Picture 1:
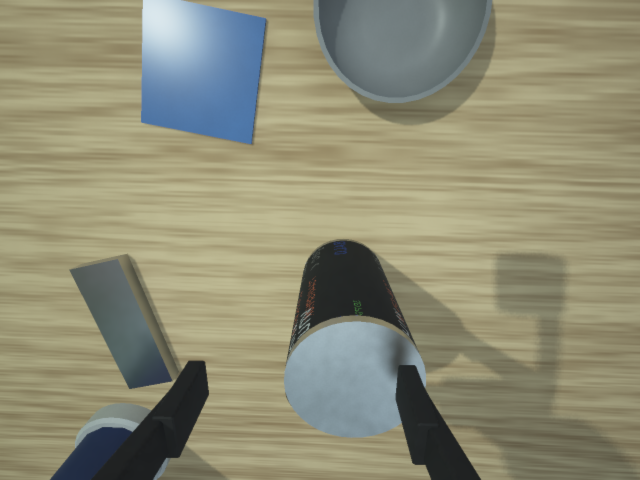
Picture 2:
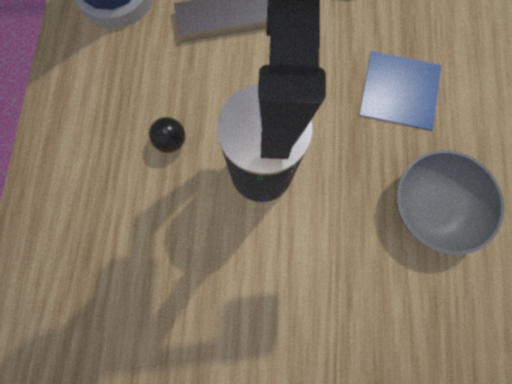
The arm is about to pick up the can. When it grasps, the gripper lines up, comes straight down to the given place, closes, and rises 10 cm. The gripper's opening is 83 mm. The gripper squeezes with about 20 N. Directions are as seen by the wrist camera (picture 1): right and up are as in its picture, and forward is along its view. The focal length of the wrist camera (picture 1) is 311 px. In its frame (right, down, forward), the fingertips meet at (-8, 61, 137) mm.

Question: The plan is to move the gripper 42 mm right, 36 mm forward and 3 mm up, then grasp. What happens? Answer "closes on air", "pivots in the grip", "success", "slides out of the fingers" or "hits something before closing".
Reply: hits something before closing

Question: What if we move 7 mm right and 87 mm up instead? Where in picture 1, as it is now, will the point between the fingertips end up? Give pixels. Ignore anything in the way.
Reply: (317, 181)

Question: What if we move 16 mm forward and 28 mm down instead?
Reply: (303, 422)

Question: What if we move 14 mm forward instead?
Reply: (303, 367)

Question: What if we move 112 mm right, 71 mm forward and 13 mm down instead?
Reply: (476, 351)
